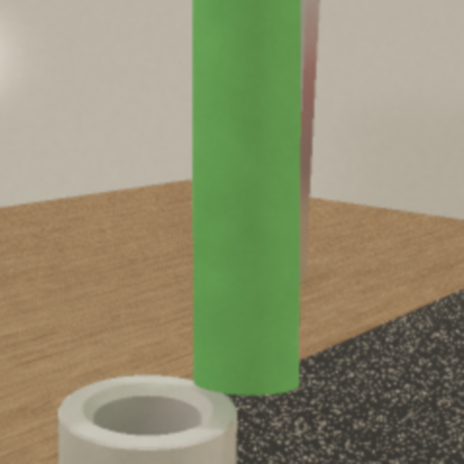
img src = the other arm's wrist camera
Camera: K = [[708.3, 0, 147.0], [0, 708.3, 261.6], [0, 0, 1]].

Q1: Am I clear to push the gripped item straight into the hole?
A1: Not yet. Swing the gripped item's tail end 8° closer to the camera, pivoting on its tip. Shift the gripped item 16.2 mm left and 1.4 mm closer to the camera. Then guide it straight in.
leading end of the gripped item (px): (245, 382)
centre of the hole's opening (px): (147, 406)
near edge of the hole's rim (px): (143, 430)
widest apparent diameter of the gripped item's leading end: 105 px
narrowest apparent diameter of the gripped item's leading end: 24 px
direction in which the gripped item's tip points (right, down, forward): [0.01, 1.00, 0.06]
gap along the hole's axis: 4.3 mm
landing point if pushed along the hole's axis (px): (244, 406)
